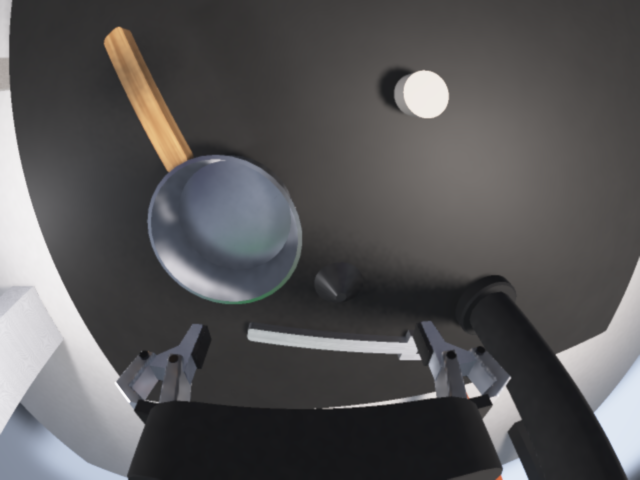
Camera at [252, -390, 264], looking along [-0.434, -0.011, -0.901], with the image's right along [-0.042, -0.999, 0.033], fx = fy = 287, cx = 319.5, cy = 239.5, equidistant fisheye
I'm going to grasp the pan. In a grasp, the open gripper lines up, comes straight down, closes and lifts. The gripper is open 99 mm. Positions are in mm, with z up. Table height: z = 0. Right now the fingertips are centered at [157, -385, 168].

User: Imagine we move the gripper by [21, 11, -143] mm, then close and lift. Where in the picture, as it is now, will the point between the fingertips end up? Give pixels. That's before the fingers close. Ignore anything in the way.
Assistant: [296, 198]

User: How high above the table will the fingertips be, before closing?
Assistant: 25 mm

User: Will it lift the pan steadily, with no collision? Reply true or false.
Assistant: false

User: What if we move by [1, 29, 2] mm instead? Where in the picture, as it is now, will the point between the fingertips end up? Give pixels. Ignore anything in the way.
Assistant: [250, 337]

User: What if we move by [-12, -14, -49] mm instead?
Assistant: [334, 292]
